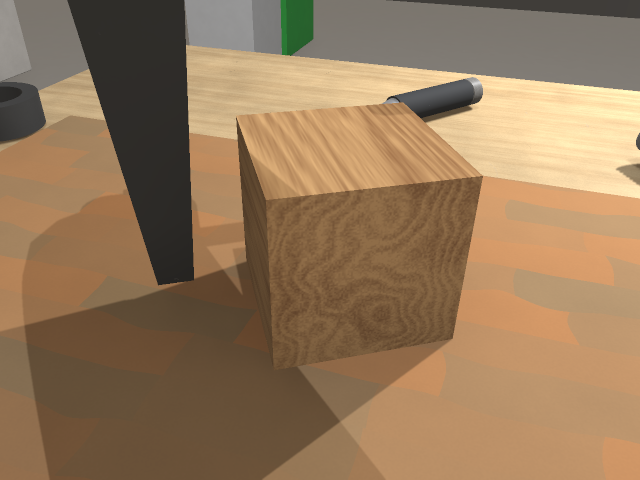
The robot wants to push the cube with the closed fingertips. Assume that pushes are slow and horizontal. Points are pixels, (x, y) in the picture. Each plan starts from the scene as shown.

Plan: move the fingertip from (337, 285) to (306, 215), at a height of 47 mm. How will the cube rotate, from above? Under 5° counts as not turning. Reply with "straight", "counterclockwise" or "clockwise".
clockwise

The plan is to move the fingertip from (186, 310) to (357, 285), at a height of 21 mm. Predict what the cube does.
It slides, and turns counterclockwise by about 25° (seen from above).

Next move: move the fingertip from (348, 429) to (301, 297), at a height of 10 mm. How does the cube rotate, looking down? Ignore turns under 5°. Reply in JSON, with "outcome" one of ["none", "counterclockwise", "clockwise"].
{"outcome": "clockwise"}

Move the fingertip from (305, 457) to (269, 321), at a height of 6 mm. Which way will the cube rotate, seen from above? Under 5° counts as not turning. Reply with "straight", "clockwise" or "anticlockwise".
clockwise

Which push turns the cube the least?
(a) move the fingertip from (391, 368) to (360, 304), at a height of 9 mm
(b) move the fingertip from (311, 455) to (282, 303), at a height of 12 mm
(a)
